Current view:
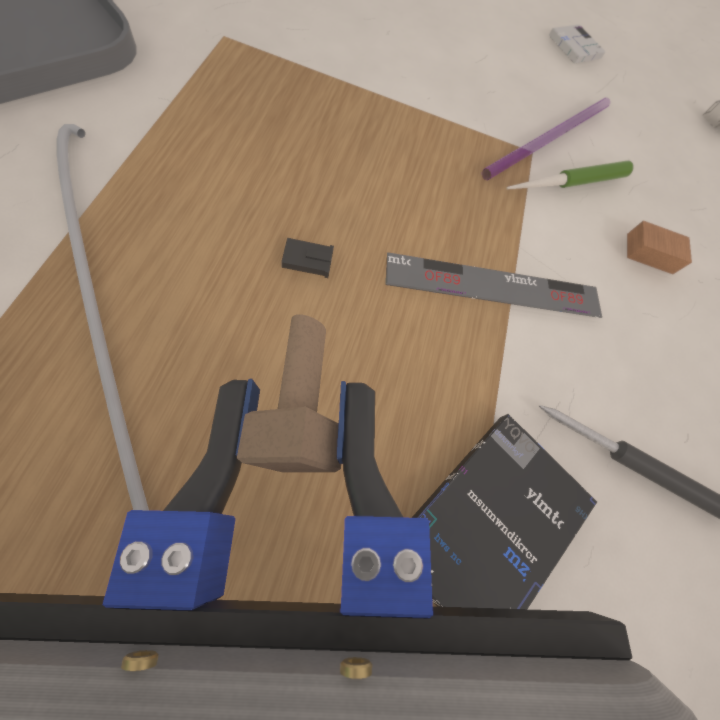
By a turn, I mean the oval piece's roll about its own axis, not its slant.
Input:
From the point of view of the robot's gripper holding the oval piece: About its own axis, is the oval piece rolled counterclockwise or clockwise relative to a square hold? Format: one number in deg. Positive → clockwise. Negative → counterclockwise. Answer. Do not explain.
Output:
-25

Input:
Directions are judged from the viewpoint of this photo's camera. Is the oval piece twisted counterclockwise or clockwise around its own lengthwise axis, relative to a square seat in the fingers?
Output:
Counterclockwise

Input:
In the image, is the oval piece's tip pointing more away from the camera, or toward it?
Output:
Away

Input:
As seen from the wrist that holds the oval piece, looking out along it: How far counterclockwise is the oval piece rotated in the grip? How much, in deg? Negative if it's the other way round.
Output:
25

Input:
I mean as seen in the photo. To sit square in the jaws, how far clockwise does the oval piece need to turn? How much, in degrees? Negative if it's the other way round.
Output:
25
